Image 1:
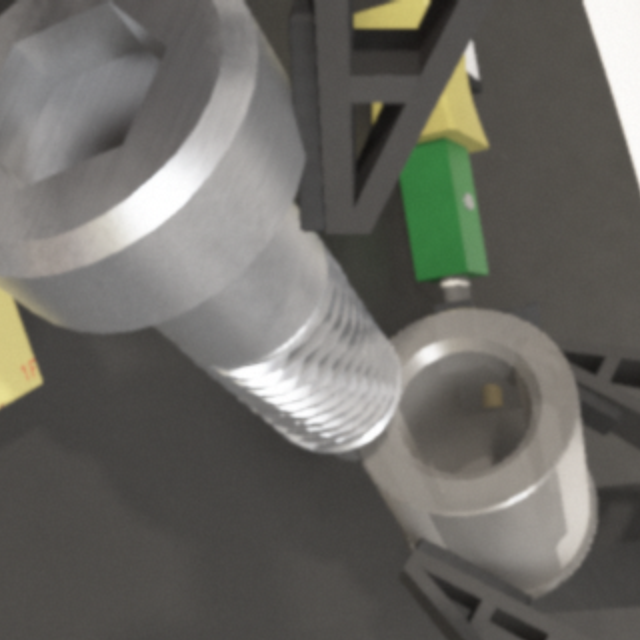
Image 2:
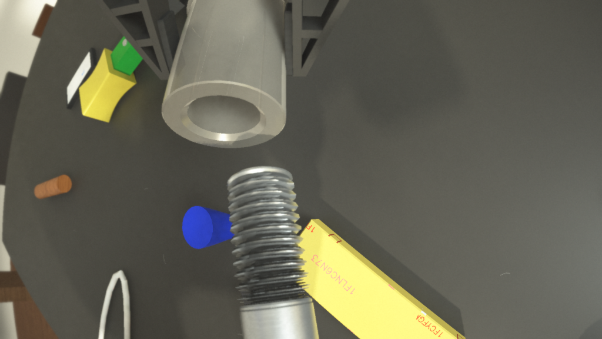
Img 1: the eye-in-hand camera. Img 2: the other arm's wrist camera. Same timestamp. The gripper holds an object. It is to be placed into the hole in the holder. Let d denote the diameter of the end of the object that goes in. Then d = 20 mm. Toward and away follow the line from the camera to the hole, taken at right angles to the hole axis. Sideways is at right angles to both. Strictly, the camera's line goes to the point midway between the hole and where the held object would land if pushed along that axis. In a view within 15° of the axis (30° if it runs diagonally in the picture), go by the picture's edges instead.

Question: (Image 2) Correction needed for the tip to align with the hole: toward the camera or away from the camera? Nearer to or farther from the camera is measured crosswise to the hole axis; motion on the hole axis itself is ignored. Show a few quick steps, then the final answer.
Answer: Image 2: tip at [259, 179], hole at [223, 120]
Image 1: tip at [336, 389], hole at [462, 406]
Let g be the gap along the axis, d the offset away from image 2's camera, and s the offset to the right in image 2
s ≈ 11.4 mm
In image 2 it looks 15.9 mm out along the axis: 0.86 g + 0.51 d - 0.04 s = 15.9
In image 1 it looks -15.9 mm across the axis (right is positive): -0.57 d - 0.82 s = -15.9
Solving: g = 12.2 mm, d = 11.5 mm
Answer: Toward

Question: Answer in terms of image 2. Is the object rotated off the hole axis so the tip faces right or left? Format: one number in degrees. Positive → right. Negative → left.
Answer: -7

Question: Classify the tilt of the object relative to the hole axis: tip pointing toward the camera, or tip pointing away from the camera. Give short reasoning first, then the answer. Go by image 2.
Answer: If it were straight, the object would be seen about 70° from end-on
It's seen about 67° from end-on
Its tail end leans 70 - 67 = 3° toward the camera, so its tip points away from the camera
Answer: Away
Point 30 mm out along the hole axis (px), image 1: [424, 301]
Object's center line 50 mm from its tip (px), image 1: [191, 228]
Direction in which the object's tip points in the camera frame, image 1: [0.24, 0.15, 0.96]
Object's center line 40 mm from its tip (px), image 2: [278, 320]
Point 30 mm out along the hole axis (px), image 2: [214, 231]
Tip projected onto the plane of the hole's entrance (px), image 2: [260, 142]
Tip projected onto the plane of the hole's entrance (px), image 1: [357, 425]

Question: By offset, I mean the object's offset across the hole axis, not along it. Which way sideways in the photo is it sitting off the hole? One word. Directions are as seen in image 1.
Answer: left

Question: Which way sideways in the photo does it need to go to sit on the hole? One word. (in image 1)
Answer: right
